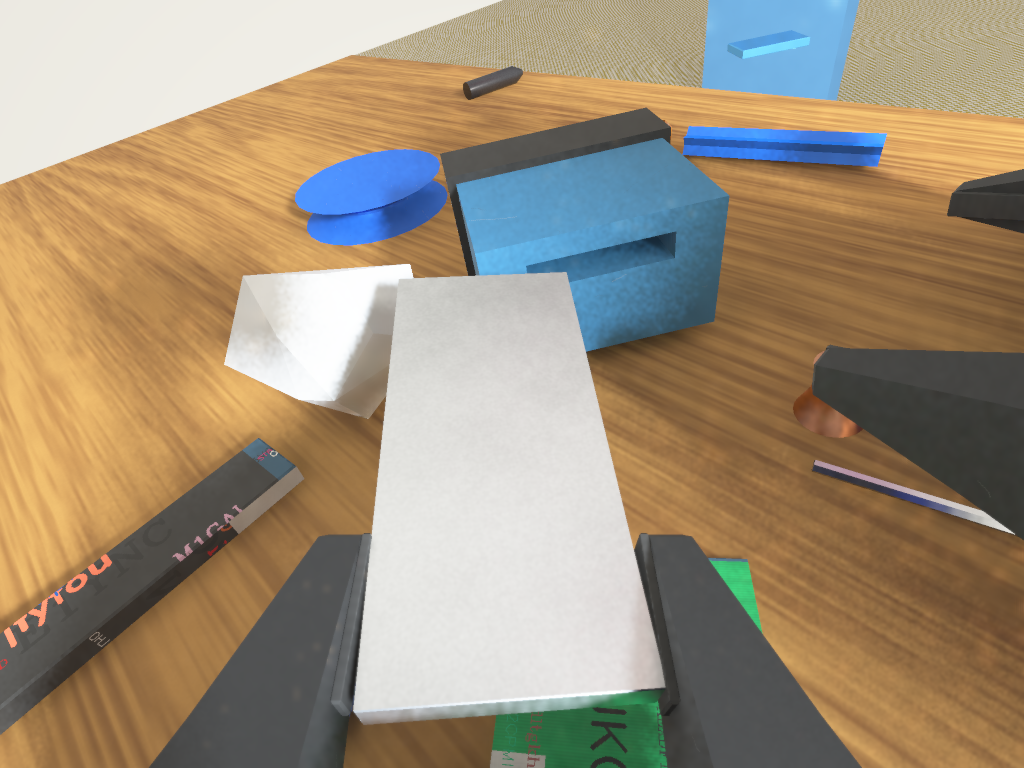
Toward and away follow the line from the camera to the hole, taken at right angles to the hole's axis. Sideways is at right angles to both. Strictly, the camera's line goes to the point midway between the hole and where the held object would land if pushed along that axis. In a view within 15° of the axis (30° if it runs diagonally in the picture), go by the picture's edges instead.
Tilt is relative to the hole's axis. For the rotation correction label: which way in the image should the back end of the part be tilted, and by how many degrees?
Right, 7.5°

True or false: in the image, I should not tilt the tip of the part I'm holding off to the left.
False

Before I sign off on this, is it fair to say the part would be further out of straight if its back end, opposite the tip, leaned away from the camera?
Yes

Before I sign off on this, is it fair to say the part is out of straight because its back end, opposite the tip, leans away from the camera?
Yes

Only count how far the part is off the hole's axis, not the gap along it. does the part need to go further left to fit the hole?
no

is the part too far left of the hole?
yes

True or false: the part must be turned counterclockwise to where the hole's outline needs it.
True

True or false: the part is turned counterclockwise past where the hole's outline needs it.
False

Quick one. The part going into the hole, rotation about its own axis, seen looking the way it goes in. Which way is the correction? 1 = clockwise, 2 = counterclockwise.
2

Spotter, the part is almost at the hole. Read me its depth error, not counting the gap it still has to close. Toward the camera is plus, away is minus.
+18.3 mm

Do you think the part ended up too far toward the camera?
Yes
